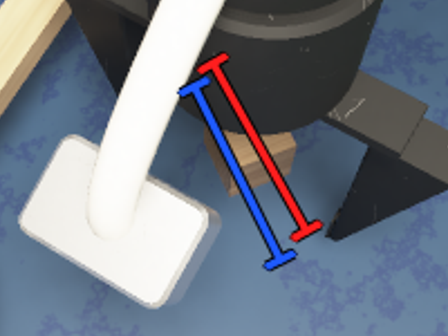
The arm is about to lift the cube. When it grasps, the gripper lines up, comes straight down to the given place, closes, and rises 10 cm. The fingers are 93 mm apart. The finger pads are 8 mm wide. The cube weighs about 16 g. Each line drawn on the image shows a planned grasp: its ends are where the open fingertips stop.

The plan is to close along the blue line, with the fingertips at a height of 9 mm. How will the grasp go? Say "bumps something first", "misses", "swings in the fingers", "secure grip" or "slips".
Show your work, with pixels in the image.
Open fingertips: [194, 86] and [280, 259]
Way in: clear.
The fingers overlap it by 21 mm from their tips.
Width at the pads: 30 mm
Once gripped, the pads press on it head-on.
Weight: about 16 g
Center of mass: [248, 143], 9 mm horizontally from the middle of where it's gripped
The pads can hold that.
Answer: secure grip
